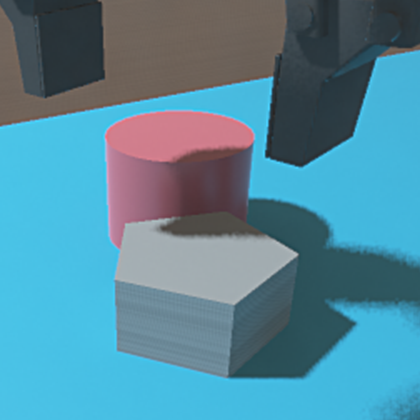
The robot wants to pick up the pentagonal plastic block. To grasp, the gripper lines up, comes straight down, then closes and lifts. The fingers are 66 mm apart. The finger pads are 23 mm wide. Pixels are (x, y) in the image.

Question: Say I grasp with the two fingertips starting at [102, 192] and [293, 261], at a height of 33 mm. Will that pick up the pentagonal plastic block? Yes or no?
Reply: No
